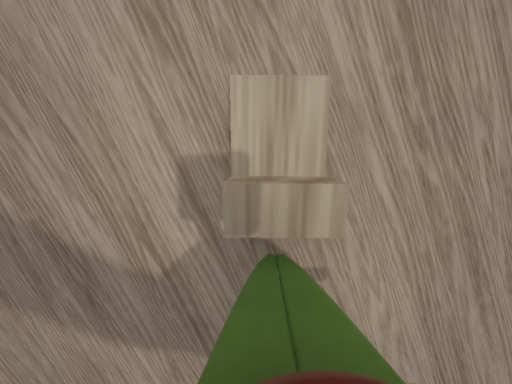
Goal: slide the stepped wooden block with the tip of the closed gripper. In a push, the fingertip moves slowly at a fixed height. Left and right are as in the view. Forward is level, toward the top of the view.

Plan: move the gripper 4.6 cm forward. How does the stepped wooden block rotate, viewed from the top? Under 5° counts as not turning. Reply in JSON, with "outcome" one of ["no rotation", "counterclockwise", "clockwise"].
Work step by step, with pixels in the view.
The push goes from [275, 256] to [276, 181].
In the view, it goes mostly up.
The center of mass is at [278, 167].
The push's line passes through the center of mass.
Pushing up, through the center of mass, slides it with almost no turn.
Answer: {"outcome": "no rotation"}
